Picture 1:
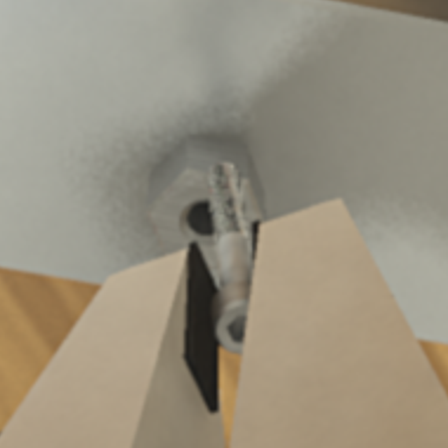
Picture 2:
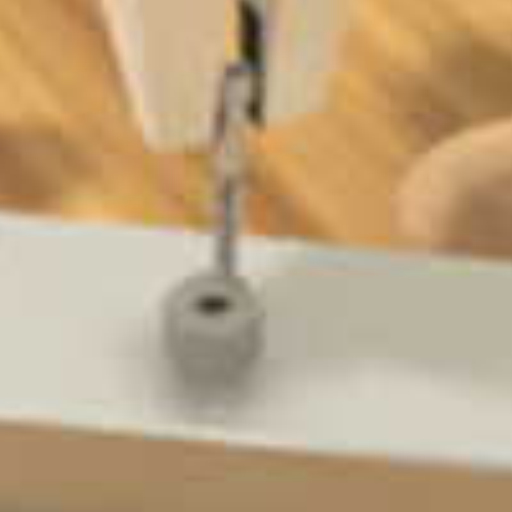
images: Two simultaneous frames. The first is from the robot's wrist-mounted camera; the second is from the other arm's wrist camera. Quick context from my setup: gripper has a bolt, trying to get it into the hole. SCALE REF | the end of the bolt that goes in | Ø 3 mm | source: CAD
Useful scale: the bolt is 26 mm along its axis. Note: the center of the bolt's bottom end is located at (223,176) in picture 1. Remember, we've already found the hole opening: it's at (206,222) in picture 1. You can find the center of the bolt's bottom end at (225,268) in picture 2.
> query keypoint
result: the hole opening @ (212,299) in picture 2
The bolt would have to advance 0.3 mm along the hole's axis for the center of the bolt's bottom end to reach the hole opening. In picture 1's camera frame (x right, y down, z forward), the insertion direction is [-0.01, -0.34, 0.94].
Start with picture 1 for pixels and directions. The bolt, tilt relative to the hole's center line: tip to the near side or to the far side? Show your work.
If it were straight, the bolt would be seen about 30° from end-on
It's seen about 26° from end-on
Its tail end leans 30 - 26 = 4° to the near side, so its tip points to the far side
=> far side
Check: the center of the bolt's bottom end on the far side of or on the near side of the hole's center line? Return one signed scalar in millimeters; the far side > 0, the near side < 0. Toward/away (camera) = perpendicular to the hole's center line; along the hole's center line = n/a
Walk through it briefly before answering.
Picture 1: tip at (223,176), hole at (206,222)
Picture 2: tip at (225,268), hole at (212,299)
Let g be the gap along the axis, d the offset away from picture 1's camera, and s the offset to the right in picture 1
s ≈ 1.6 mm
In picture 1 it looks -4.3 mm out along the axis: 0.54 g + 0.84 d - 0.01 s = -4.3
In picture 2 it looks 3.5 mm out along the axis: 0.77 g - 0.63 d = 3.5
Solving: g = 0.2 mm, d = -5.3 mm
=> -5.3
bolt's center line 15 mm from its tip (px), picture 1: (234,257)
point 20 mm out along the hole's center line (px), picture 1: (203,358)
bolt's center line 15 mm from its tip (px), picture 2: (230,155)
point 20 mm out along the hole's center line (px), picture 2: (208,154)
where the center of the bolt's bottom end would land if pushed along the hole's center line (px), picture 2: (225,269)
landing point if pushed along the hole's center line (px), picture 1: (223,174)
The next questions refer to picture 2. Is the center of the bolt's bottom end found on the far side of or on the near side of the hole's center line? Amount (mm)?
5.3 mm to the far side
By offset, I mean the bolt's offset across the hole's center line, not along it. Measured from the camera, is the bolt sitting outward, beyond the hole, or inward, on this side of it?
Outward
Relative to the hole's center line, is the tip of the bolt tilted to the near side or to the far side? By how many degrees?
4 degrees to the near side
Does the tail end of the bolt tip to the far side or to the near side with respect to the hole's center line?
far side
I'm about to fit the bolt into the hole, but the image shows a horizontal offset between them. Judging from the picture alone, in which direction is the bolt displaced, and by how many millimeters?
Right, 1.5 mm.
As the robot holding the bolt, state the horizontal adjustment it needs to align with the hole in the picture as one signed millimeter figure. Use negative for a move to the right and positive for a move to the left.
+1.5 mm
